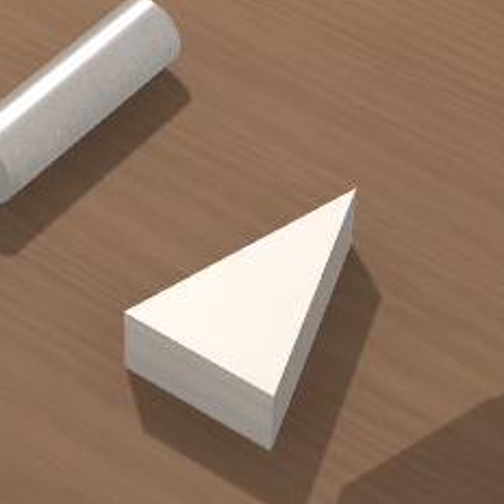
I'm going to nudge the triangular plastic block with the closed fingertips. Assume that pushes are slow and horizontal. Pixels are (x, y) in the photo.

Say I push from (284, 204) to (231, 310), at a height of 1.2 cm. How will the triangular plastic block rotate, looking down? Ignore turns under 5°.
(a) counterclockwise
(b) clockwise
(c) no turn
c
